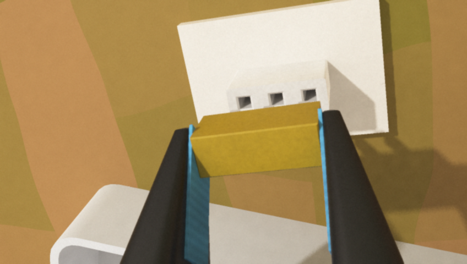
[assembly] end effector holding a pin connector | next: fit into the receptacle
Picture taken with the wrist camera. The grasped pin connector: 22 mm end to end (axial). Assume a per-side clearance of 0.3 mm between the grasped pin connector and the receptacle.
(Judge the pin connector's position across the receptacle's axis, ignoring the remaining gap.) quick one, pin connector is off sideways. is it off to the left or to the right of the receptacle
to the left
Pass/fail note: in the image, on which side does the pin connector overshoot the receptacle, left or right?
Left
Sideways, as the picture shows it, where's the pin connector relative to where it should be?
Too far left
